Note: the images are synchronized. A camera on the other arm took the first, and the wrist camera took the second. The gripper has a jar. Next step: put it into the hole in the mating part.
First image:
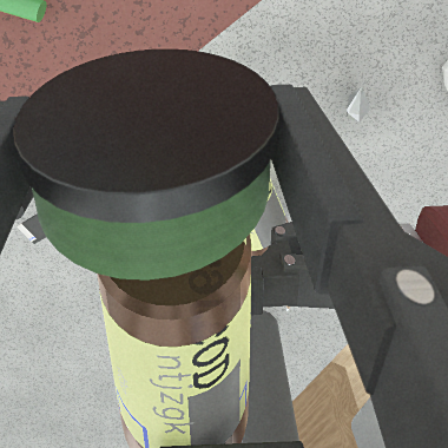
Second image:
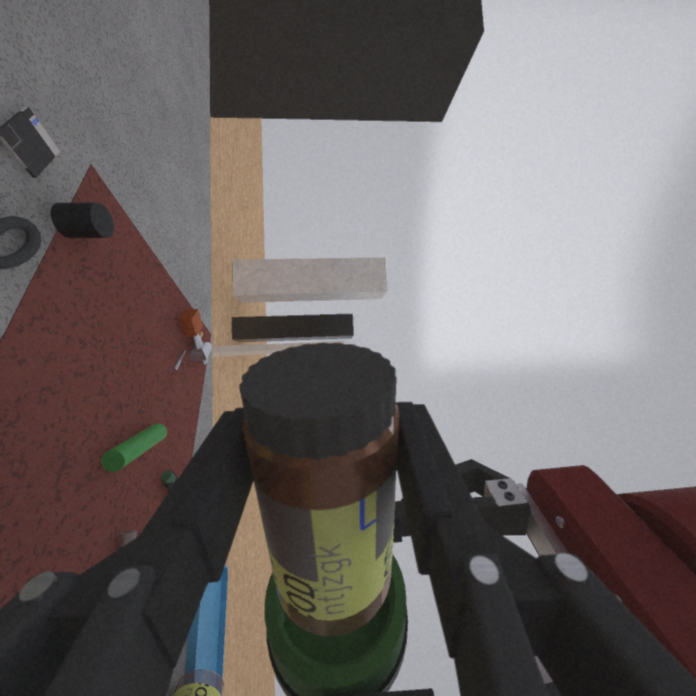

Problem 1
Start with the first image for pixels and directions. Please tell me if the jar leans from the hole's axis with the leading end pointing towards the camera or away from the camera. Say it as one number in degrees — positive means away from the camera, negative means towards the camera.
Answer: 0
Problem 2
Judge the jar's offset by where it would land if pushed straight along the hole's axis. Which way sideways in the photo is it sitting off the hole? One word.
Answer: right
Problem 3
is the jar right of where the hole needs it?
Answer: yes
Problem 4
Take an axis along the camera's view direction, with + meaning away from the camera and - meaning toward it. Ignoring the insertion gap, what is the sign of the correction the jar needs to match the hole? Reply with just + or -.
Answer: +
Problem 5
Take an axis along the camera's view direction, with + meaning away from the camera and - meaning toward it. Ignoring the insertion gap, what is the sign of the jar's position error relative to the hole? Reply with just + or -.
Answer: -
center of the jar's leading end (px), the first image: [172, 231]
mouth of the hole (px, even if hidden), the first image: [154, 170]
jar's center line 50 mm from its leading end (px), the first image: [180, 339]
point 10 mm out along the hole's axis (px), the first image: [156, 197]
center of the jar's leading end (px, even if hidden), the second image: [333, 566]
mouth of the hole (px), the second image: [335, 588]
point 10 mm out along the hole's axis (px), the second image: [334, 575]
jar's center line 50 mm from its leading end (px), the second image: [327, 479]
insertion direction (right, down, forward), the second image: [0.03, 0.92, 0.40]
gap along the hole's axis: 23.3 mm
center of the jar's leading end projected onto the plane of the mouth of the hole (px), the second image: [336, 598]
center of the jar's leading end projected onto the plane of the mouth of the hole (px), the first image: [168, 170]
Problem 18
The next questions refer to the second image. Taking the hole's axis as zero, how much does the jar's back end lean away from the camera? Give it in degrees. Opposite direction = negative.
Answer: 0
